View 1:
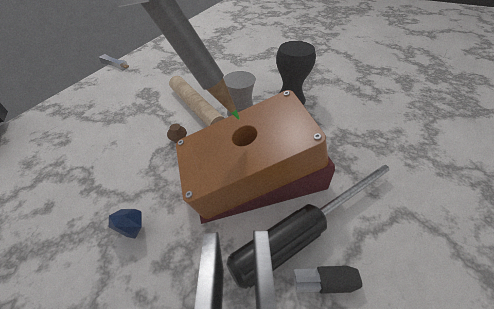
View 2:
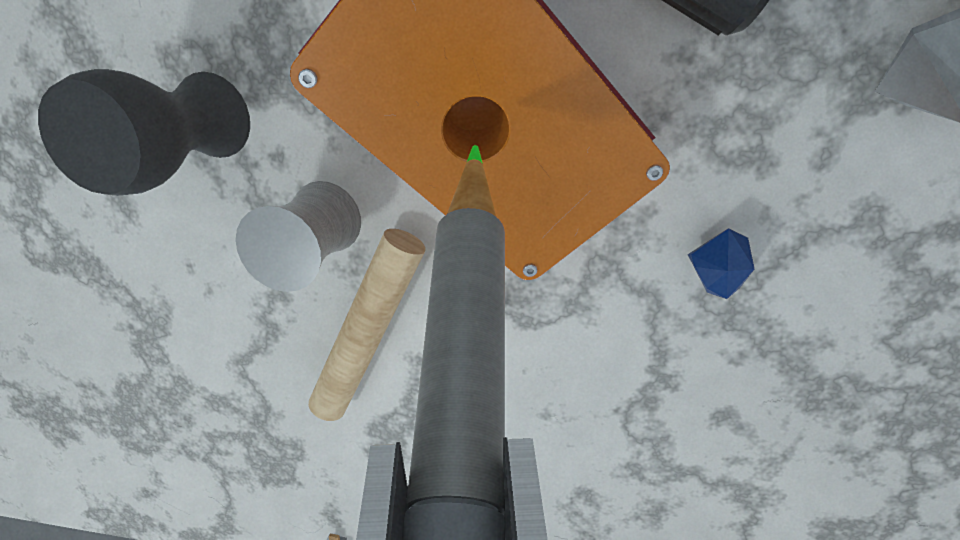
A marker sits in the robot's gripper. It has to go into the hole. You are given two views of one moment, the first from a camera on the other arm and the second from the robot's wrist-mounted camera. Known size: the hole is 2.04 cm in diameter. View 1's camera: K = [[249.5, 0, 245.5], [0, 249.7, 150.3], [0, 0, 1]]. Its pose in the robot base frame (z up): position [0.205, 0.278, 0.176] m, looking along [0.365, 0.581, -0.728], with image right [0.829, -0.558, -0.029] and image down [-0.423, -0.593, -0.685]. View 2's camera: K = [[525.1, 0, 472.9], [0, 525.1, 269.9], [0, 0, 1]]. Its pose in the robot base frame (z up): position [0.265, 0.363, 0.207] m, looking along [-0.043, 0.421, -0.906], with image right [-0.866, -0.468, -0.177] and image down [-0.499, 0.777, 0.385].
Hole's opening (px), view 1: (244, 135)
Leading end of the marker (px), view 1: (238, 118)
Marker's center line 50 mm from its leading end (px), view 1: (196, 56)
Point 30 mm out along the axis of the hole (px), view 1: (230, 107)
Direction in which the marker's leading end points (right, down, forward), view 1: [0.50, 0.67, 0.55]
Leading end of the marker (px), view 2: (475, 147)
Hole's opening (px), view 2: (475, 130)
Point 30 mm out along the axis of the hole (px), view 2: (479, 172)
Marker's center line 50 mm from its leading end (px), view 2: (467, 294)
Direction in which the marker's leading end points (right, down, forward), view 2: [0.04, -0.78, 0.63]
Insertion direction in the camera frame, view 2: [-0.03, -0.58, 0.82]
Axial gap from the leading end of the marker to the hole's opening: 18.0 mm
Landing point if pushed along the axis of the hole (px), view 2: (473, 124)
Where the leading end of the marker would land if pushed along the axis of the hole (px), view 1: (246, 135)
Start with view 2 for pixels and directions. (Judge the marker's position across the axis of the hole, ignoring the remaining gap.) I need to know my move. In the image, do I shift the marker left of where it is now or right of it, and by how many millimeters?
Right of it, 0.6 mm
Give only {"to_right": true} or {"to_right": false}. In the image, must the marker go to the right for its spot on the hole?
{"to_right": true}
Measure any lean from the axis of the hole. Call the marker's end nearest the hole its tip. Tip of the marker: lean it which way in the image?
Left
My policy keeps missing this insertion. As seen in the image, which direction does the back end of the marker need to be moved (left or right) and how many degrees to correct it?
Right, 5 degrees
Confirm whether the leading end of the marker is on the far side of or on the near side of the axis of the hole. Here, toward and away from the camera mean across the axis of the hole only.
Near side
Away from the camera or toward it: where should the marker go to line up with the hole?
Away from it
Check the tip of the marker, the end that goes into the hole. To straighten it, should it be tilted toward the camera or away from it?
Away from it
